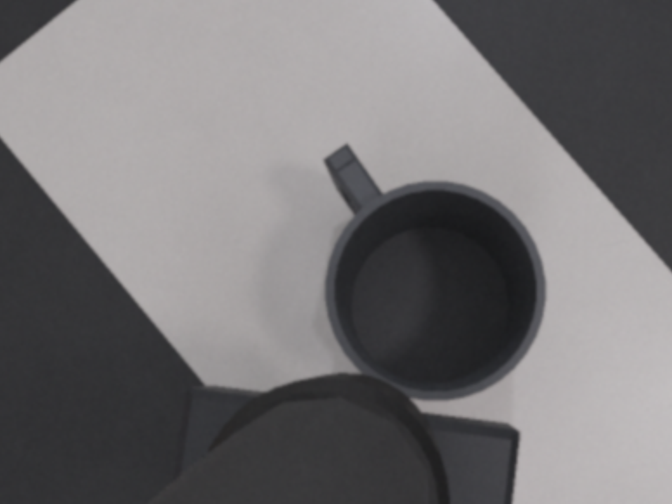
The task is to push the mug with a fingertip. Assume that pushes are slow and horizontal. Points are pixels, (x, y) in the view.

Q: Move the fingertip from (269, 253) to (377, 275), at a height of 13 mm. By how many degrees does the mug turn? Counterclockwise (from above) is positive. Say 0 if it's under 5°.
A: 0
